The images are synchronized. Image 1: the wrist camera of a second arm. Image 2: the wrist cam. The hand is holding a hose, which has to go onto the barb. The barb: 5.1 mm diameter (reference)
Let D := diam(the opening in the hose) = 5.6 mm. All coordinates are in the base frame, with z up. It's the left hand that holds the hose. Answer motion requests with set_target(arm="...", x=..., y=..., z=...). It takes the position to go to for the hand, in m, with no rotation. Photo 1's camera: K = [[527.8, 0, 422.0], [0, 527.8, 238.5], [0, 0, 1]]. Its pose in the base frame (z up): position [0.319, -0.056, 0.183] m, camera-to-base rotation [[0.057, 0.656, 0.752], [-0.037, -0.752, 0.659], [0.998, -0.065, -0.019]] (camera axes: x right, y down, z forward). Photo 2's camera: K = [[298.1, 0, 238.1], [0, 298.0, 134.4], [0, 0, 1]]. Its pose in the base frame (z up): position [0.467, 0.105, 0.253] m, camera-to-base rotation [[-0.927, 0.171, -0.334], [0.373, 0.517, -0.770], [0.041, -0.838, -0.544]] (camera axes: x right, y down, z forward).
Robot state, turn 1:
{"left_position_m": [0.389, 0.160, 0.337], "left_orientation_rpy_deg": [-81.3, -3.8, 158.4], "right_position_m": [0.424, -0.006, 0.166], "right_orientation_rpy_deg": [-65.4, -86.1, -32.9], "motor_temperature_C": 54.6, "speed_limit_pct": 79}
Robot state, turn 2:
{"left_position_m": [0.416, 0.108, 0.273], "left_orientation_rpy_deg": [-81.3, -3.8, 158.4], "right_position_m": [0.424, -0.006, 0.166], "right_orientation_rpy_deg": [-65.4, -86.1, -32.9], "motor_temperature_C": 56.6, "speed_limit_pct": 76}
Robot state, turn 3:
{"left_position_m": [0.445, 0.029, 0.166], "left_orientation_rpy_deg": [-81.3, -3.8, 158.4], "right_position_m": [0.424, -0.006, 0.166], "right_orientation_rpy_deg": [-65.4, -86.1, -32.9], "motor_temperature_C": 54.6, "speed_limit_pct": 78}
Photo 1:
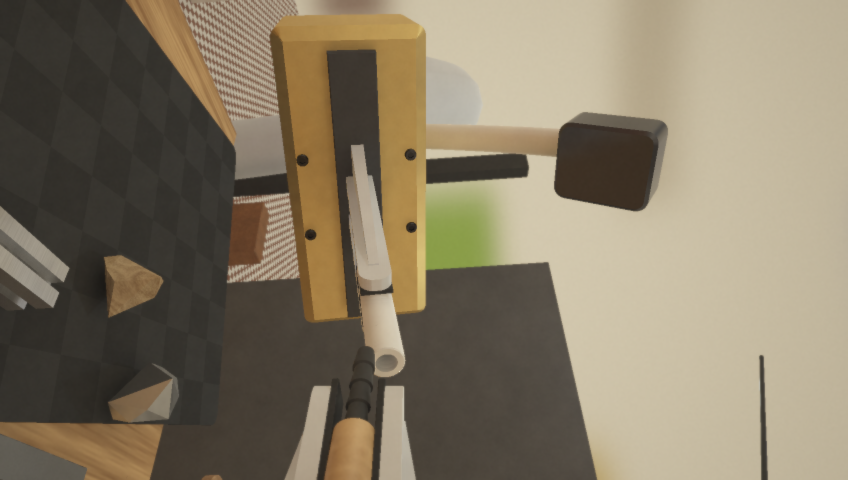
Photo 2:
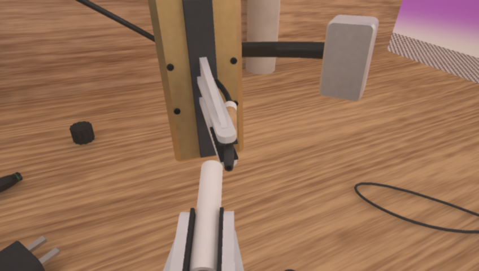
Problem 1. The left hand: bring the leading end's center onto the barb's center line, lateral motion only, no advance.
set_target(arm="left", x=0.438, y=0.032, z=0.162)
